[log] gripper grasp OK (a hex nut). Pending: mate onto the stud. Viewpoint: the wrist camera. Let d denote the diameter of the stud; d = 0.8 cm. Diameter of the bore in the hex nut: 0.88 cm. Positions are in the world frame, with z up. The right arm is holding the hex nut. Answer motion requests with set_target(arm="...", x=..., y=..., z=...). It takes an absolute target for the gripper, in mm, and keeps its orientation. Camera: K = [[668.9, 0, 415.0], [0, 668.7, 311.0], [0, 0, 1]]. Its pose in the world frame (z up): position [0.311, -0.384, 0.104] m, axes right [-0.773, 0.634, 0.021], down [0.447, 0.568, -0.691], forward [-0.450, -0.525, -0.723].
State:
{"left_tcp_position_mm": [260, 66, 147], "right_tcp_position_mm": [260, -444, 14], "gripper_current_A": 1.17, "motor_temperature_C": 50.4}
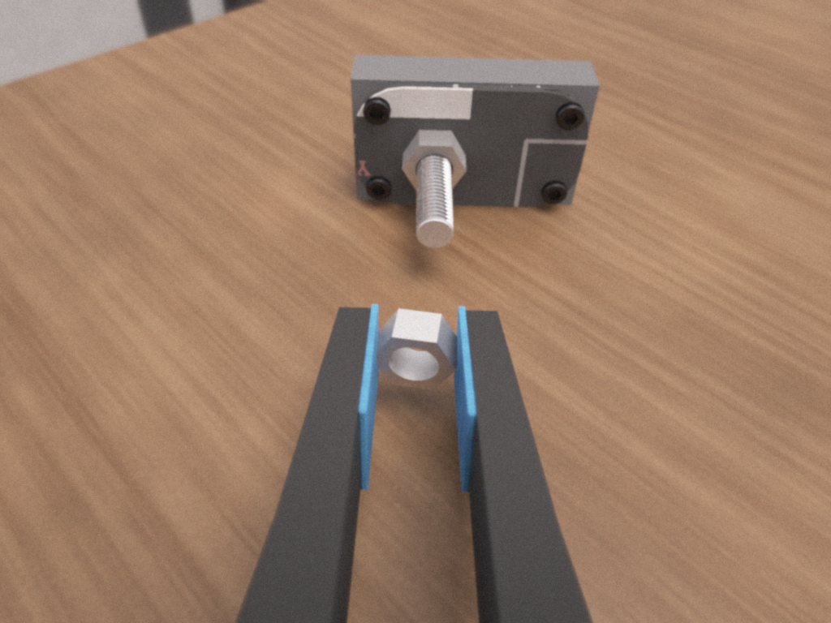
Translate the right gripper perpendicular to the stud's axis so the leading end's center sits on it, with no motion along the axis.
set_target(arm="right", x=258, y=-442, z=14)
